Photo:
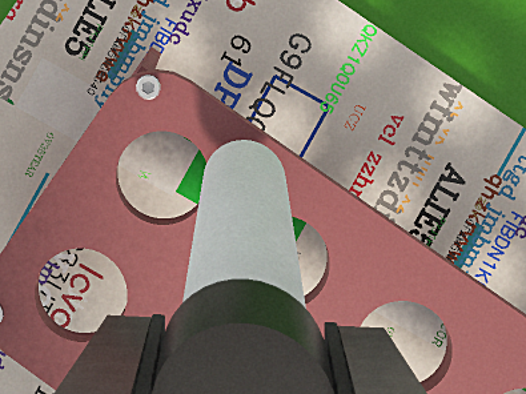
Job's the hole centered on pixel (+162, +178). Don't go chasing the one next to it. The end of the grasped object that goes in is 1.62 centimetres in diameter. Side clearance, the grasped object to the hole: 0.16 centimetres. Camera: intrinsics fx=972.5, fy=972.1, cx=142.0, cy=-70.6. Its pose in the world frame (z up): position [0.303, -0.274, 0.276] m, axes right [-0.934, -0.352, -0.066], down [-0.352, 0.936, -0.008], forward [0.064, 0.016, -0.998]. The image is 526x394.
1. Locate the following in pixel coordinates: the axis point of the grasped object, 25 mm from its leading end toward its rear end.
(244, 218)

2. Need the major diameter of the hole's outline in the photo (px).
95

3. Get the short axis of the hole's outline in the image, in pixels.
92

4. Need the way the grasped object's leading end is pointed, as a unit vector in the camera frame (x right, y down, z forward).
[0.11, -0.01, 0.99]

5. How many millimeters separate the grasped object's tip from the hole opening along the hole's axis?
Can't tell exactly from nearly end-on: probably 0 to 10 mm. A side view would help.

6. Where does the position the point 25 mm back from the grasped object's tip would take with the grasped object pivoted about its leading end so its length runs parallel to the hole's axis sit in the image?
(250, 215)

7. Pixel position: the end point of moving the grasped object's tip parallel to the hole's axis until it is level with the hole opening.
(243, 171)

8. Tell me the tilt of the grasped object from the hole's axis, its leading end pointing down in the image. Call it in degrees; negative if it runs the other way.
-1.1

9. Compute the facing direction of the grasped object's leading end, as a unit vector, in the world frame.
[-0.03, -0.03, -1.00]

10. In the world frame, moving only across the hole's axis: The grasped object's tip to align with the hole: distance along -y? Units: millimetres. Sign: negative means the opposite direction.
-7

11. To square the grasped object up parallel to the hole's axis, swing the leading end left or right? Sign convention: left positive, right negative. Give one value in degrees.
2.3

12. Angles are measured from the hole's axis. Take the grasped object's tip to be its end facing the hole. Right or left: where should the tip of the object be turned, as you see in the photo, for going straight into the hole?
left

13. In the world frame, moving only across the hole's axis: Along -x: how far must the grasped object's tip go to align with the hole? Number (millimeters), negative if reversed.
-15

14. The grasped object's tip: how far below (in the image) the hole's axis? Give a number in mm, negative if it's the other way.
-2

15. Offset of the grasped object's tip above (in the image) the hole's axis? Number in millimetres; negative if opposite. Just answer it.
2

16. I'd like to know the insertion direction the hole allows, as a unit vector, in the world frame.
[0.00, 0.00, -1.00]

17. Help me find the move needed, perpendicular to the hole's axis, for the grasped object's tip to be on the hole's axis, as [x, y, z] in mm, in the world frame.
[14.9, 7.4, 0.0]

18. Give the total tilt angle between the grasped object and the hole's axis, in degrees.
2.5
